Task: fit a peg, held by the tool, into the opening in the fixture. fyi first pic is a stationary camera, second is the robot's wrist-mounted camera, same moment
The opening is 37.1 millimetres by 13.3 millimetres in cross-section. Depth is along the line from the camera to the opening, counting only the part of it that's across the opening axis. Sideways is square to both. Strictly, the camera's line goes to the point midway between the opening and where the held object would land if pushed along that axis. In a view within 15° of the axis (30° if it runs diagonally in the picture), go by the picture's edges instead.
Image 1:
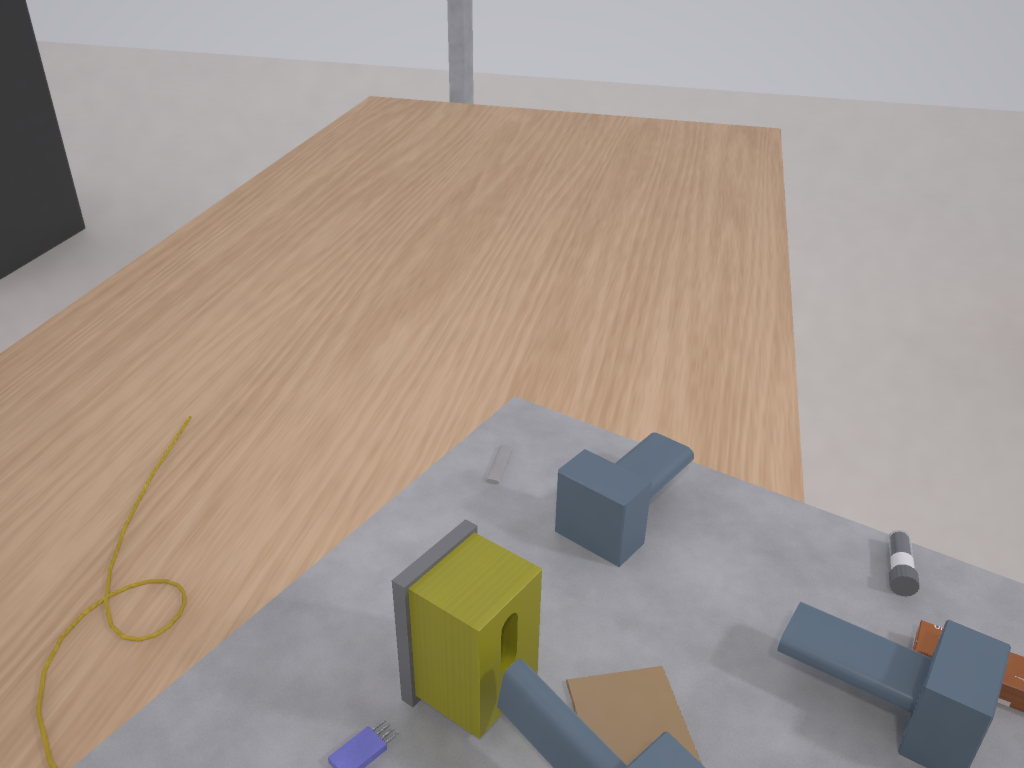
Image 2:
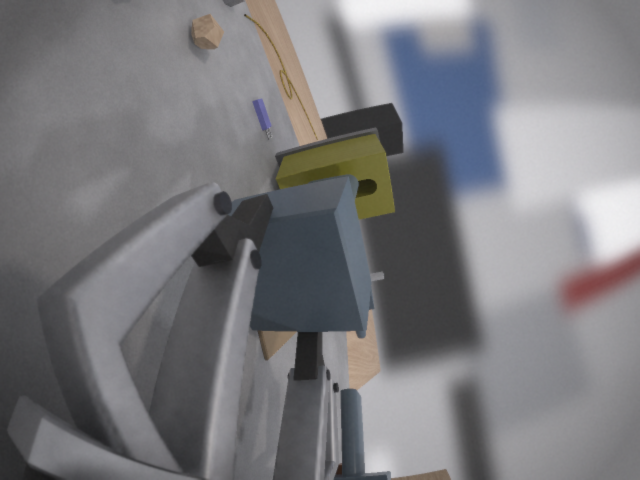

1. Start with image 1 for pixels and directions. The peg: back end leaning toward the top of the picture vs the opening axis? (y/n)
no
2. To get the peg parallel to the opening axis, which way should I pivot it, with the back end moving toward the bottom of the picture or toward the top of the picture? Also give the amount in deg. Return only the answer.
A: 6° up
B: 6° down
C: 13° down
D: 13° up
D
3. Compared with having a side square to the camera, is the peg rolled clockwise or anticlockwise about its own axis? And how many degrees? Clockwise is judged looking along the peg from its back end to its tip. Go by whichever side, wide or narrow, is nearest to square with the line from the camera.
clockwise, 28°
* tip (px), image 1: (509, 684)
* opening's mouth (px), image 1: (509, 642)
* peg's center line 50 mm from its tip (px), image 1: (583, 761)
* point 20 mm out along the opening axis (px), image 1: (542, 662)
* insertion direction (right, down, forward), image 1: [-0.80, -0.33, 0.50]
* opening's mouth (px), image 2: (352, 190)
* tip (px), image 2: (331, 186)
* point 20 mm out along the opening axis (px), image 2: (354, 205)
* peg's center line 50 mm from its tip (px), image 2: (314, 220)
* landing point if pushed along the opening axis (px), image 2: (331, 180)
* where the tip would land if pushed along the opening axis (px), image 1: (494, 674)
